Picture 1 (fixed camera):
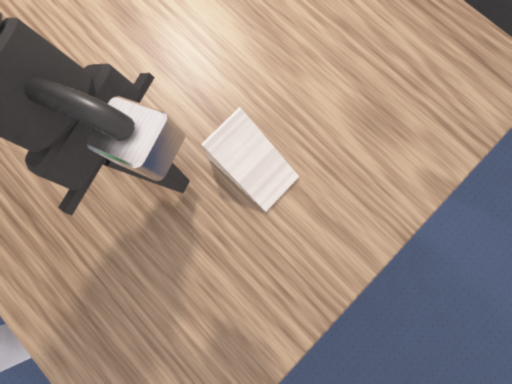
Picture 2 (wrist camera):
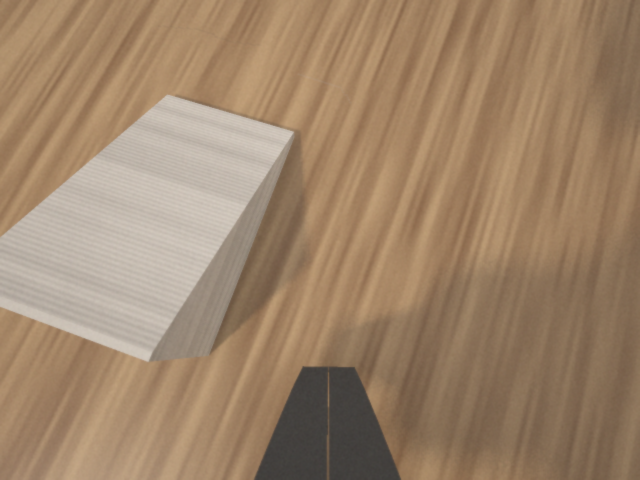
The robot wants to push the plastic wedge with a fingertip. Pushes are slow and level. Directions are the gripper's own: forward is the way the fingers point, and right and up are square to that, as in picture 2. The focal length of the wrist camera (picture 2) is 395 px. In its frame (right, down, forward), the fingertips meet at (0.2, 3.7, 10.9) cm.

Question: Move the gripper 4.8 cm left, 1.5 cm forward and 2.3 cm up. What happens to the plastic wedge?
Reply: It slides, and turns clockwise by about 15° (seen from above).

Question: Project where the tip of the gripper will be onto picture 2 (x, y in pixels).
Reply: (167, 272)

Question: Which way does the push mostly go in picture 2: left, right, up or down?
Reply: left

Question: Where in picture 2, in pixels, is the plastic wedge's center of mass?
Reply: (155, 236)

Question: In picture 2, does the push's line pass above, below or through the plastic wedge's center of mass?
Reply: Below it
